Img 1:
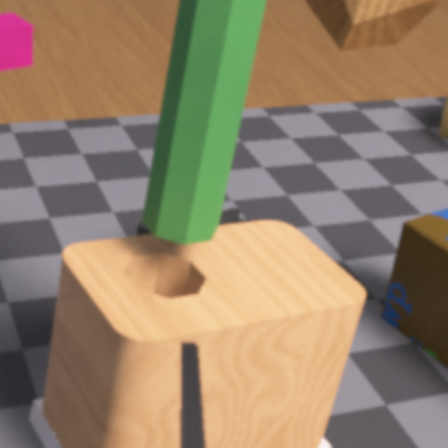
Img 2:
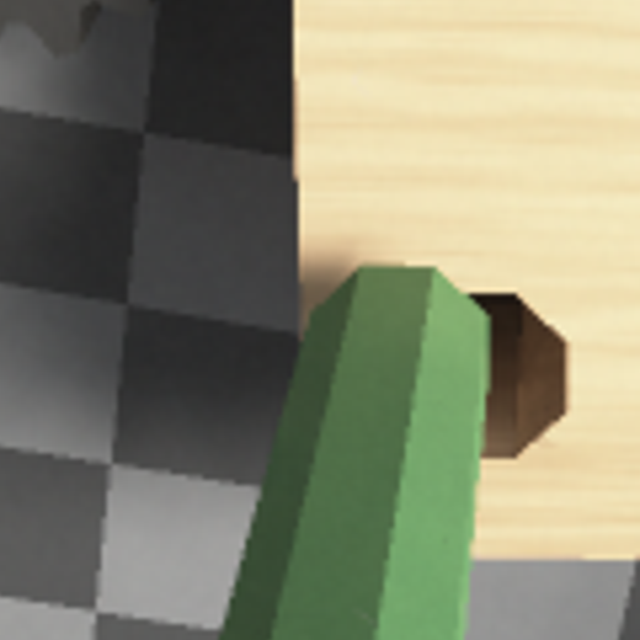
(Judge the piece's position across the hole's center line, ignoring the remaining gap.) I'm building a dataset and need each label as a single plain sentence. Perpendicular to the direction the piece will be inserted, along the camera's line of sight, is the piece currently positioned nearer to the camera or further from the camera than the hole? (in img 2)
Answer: It is positioned nearer to the camera.
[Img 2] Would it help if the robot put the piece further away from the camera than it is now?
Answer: Yes
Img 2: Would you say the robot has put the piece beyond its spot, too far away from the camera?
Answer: No
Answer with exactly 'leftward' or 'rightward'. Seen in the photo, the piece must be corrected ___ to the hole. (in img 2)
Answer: rightward
